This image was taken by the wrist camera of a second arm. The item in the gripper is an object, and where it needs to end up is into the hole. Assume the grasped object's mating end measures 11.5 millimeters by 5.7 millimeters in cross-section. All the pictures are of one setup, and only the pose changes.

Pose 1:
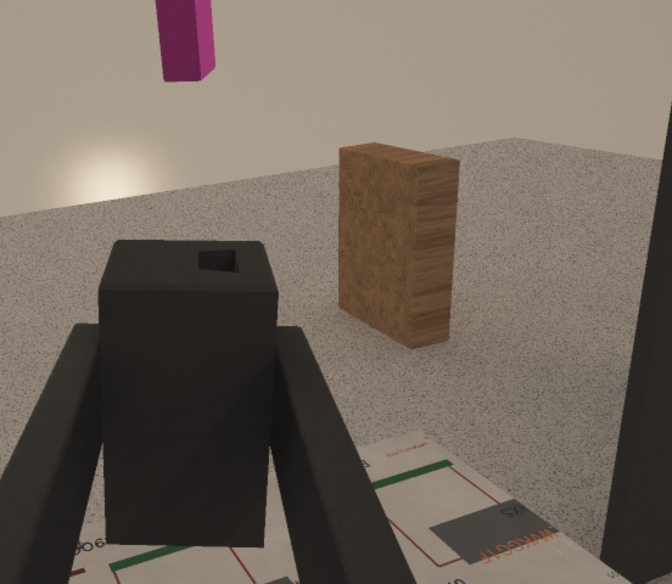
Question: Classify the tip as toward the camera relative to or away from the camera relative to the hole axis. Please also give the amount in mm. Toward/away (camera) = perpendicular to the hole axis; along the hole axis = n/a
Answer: 0.3 mm away
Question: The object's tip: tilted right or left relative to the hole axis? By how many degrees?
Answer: 6° right
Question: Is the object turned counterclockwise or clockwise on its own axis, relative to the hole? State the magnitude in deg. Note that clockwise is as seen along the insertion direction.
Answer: 12° clockwise
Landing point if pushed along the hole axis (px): x=187, y=259

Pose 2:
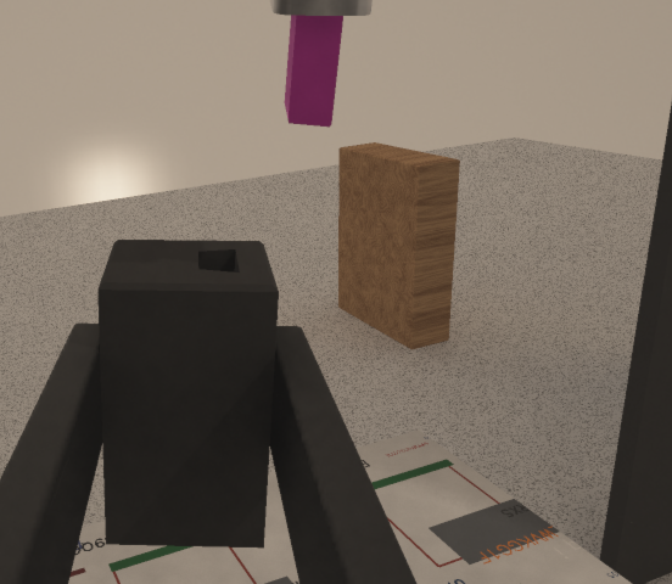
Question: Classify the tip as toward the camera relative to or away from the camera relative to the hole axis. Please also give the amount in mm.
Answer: 3.5 mm toward
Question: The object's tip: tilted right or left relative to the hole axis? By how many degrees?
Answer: 1° left
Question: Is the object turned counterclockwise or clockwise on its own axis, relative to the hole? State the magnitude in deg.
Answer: 3° clockwise
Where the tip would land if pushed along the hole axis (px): x=295, y=270
